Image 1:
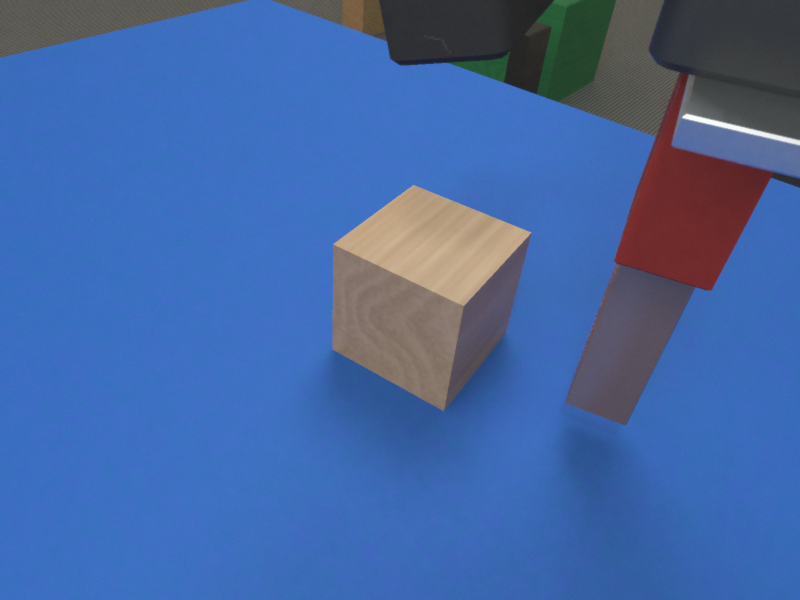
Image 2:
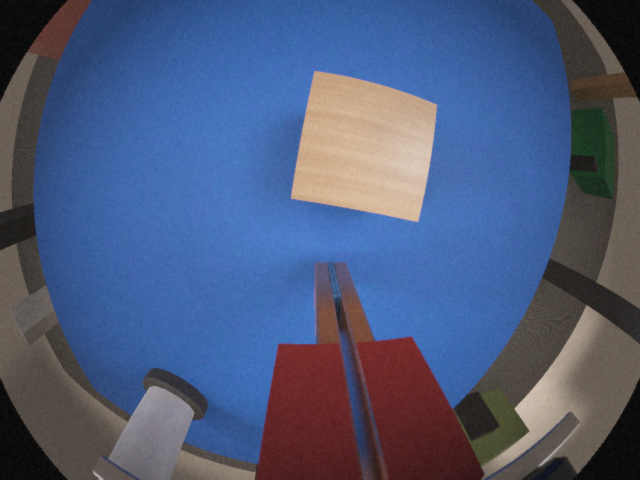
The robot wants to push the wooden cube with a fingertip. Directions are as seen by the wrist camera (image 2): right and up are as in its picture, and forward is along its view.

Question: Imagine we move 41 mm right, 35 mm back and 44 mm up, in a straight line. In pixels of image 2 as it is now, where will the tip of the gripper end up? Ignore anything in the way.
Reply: (420, 194)

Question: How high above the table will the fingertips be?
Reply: 39 mm

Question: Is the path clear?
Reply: No.
